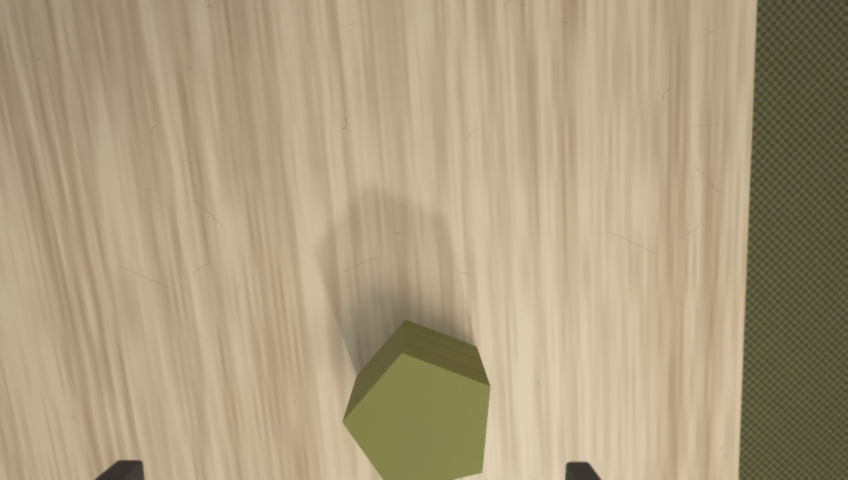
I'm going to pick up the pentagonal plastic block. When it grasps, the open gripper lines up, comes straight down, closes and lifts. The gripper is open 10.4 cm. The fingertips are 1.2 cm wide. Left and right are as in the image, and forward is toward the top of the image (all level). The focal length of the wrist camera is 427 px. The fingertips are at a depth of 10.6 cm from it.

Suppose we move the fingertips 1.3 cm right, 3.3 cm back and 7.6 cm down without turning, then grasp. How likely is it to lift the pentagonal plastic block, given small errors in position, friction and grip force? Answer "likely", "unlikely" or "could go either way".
likely
